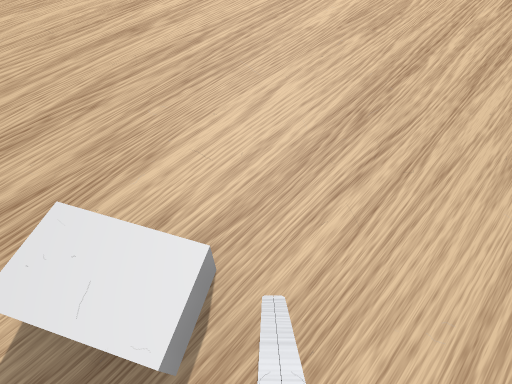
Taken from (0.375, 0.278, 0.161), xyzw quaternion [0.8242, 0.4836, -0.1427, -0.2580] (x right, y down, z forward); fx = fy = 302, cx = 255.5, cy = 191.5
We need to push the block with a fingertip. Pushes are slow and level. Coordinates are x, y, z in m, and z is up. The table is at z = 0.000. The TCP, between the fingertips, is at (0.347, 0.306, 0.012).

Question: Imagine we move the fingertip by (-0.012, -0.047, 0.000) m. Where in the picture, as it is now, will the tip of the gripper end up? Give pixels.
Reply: (170, 328)

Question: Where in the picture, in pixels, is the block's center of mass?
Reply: (113, 284)

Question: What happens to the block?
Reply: It slides, and turns clockwise by about 10° (seen from above).

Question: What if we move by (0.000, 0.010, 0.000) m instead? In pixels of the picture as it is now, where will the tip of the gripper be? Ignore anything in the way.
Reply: (290, 290)

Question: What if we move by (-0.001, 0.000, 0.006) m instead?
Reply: (271, 295)

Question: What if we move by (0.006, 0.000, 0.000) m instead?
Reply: (279, 311)

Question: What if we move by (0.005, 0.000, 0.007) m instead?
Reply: (279, 305)
